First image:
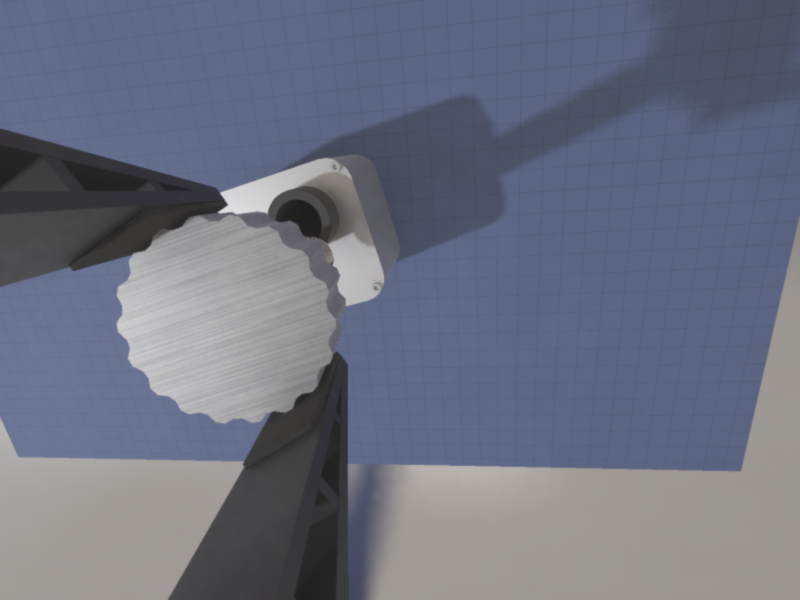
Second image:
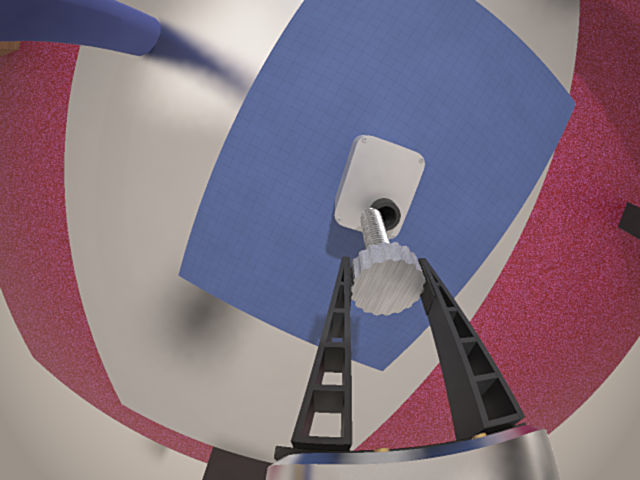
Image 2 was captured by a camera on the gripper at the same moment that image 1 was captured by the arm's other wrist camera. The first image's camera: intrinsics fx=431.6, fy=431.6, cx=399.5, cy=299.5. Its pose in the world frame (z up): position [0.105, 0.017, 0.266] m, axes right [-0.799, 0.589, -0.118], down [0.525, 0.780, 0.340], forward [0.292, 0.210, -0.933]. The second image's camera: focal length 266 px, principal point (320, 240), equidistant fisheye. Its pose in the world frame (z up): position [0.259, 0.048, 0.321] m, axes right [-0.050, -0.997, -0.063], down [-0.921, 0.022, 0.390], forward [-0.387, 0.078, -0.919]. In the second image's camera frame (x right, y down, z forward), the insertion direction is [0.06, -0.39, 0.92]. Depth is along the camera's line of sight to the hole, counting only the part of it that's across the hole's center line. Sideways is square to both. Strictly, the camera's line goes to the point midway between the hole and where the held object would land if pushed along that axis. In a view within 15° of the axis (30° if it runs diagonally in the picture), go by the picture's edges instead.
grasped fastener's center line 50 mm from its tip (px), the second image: (378, 247)
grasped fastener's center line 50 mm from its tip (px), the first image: (282, 282)
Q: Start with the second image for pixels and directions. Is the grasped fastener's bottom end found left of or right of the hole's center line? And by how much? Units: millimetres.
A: left, 13.6 mm
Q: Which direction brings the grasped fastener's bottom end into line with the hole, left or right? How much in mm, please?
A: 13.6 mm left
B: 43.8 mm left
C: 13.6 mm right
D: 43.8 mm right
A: C
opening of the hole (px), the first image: (298, 223)
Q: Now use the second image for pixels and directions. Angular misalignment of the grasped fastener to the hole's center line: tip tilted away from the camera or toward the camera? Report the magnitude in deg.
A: toward, 9 degrees
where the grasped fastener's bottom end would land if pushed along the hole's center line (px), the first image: (317, 254)
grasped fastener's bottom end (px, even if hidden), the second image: (370, 217)
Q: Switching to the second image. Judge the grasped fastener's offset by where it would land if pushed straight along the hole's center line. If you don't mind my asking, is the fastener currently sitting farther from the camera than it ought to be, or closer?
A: closer
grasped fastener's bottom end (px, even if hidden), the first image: (312, 259)
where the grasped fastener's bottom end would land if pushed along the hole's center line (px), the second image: (369, 214)
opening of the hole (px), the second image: (385, 216)
